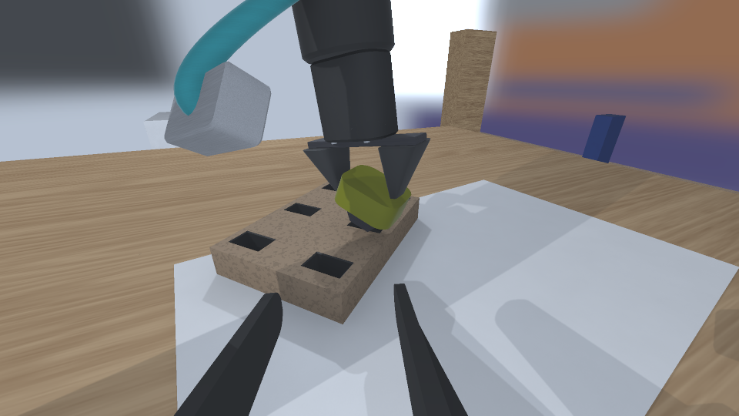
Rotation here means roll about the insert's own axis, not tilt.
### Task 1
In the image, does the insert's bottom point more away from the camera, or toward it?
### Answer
Away
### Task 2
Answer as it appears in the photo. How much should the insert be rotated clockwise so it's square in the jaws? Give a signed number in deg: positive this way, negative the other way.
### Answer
+8.3
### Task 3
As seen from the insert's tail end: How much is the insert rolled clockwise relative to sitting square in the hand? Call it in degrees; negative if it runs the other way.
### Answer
-8.3
